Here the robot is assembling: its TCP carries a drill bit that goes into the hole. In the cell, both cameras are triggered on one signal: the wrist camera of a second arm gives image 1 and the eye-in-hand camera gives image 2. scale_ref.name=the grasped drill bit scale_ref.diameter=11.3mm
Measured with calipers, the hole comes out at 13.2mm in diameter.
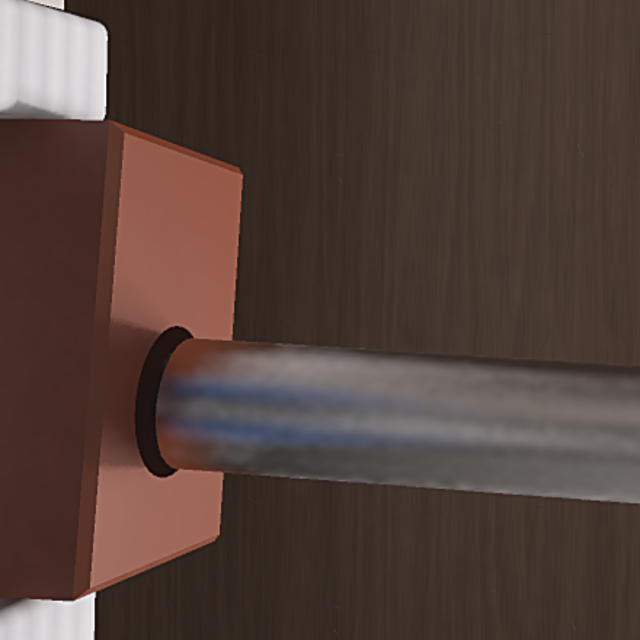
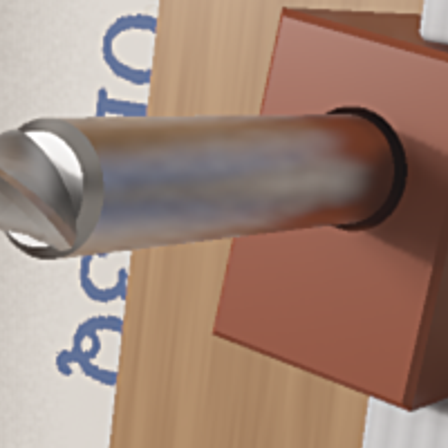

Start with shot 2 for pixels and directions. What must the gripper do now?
It's lined up and straight, so guide it straight in.
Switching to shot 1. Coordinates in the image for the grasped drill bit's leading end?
[174, 402]
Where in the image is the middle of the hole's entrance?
[171, 401]
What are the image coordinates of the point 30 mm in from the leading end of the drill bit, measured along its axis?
[512, 425]
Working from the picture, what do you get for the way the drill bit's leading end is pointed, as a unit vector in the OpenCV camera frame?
[-0.99, -0.05, 0.11]
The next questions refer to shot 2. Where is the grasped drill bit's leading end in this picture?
[351, 168]
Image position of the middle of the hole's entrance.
[351, 168]
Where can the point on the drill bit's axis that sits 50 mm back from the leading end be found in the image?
[42, 188]
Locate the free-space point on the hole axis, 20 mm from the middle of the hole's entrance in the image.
[248, 180]
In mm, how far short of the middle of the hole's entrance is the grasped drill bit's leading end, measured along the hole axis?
0.3 mm
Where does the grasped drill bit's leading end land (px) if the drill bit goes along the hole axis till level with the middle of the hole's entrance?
[352, 168]
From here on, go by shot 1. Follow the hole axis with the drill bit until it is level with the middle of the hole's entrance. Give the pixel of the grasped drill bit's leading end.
[171, 402]
